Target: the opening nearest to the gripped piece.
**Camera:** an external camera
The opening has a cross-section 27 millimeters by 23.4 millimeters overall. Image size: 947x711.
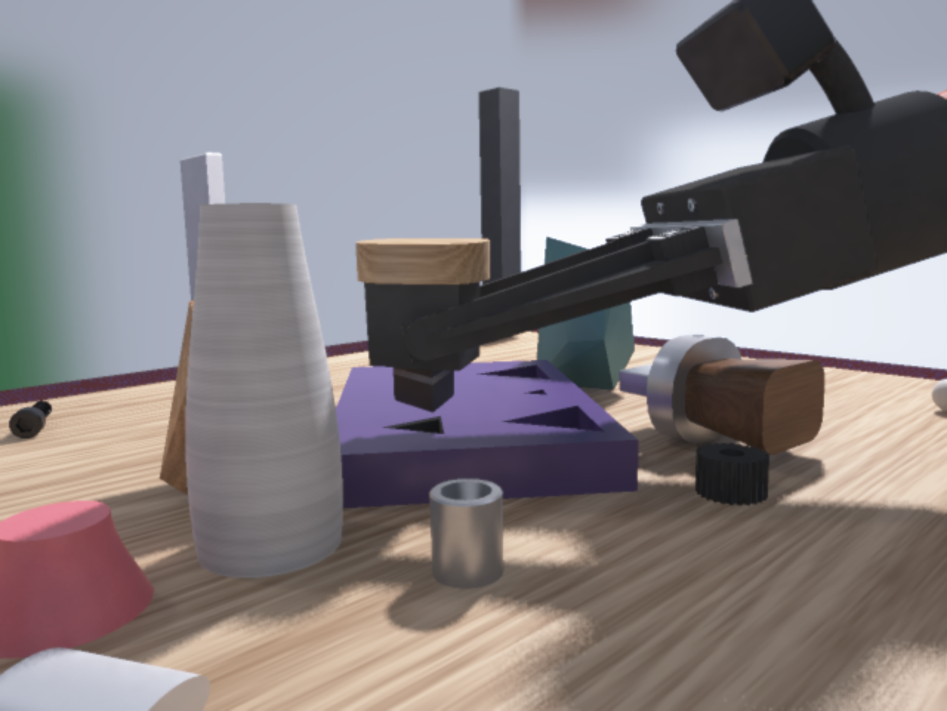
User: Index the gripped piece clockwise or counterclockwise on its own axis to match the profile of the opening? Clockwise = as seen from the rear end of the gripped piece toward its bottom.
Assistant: Counterclockwise
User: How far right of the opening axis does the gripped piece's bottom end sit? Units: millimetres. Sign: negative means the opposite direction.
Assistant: 2.5
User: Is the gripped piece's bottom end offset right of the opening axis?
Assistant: Yes
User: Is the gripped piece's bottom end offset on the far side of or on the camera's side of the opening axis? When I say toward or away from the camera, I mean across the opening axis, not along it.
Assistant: Camera's side
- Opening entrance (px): [422, 425]
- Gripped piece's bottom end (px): [427, 403]
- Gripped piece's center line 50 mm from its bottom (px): [423, 283]
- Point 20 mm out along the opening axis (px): [420, 379]
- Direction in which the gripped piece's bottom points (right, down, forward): [0.02, 0.98, 0.20]
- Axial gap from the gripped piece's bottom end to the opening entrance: 11.7 mm
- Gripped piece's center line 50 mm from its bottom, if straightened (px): [423, 282]
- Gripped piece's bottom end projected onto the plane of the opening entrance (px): [428, 430]
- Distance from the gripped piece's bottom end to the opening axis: 8.4 mm
